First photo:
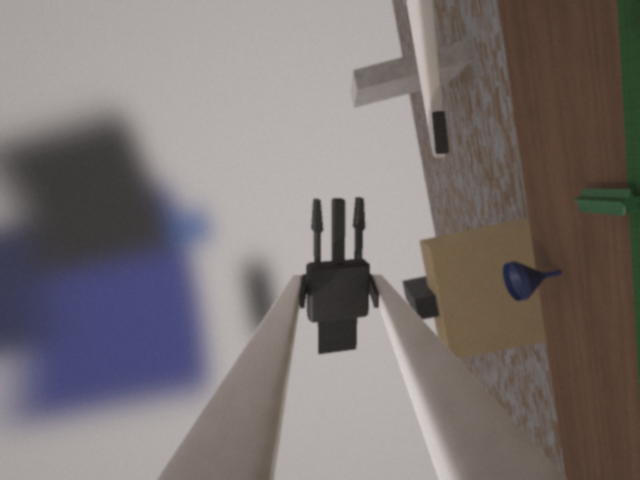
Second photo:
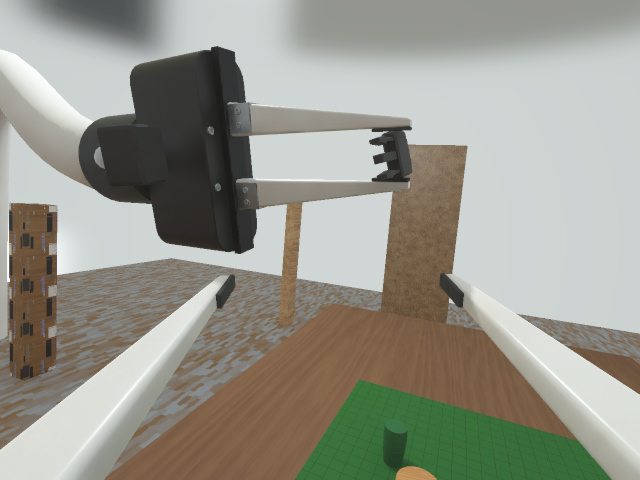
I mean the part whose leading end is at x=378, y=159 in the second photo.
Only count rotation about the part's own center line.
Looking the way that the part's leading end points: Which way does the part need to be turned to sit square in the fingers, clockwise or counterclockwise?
counterclockwise

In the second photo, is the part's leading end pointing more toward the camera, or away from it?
toward
